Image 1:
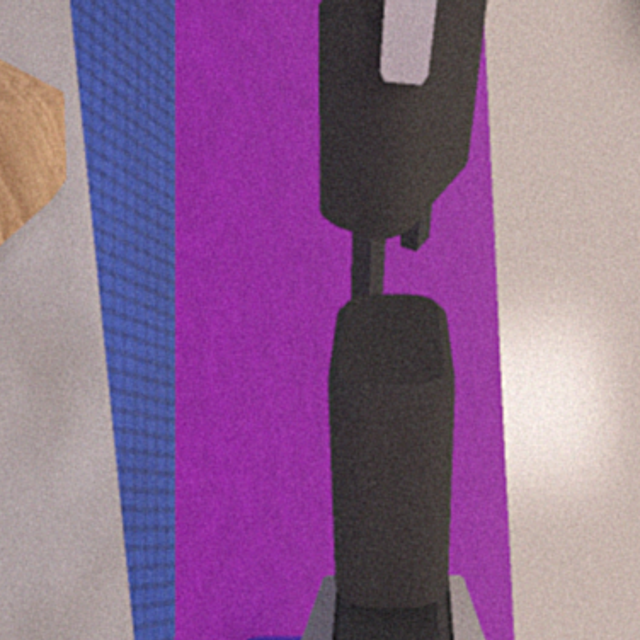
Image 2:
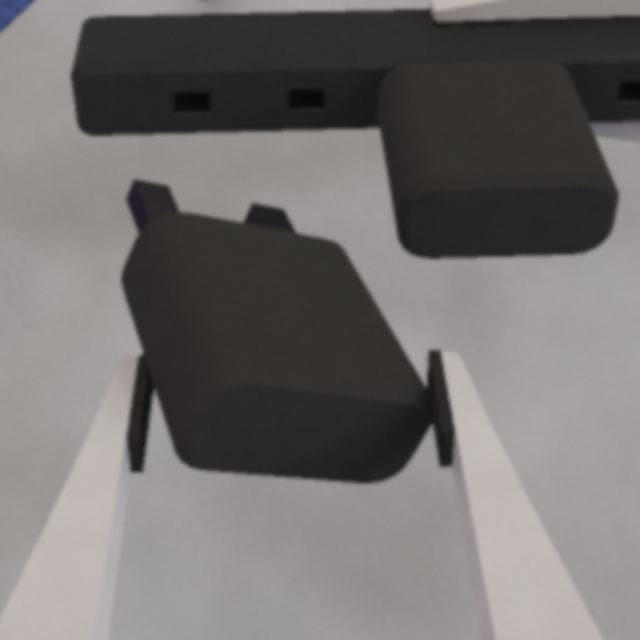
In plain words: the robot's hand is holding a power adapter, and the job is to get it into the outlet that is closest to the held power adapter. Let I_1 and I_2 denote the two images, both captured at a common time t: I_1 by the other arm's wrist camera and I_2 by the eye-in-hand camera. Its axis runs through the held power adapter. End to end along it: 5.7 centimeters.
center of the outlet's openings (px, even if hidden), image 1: (392, 420)
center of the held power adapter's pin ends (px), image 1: (391, 270)
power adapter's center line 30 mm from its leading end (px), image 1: (400, 132)
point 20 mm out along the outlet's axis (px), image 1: (392, 333)
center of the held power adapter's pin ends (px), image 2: (206, 202)
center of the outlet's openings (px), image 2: (249, 102)
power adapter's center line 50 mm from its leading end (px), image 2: (297, 401)
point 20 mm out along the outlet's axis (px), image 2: (250, 163)
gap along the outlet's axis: 31 mm
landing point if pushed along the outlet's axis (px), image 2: (210, 103)
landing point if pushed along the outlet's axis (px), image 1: (391, 404)
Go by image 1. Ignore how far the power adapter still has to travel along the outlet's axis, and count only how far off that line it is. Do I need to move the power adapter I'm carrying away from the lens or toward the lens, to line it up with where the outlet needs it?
I need to move it toward the lens.
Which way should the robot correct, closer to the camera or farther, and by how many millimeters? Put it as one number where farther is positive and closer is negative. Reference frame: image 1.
-8 mm
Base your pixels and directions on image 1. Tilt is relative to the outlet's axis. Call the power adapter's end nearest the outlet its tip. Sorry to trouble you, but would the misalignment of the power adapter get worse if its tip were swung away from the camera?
Yes
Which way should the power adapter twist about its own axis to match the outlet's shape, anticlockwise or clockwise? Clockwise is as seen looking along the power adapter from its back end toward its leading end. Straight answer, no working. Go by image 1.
anticlockwise
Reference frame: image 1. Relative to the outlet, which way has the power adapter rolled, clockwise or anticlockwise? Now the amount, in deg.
clockwise, 26°
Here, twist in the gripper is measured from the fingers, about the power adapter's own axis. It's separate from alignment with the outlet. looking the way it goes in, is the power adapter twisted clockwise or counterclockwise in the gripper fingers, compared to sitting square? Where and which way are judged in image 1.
clockwise
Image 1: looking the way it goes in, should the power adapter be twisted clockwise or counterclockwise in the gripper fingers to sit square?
counterclockwise
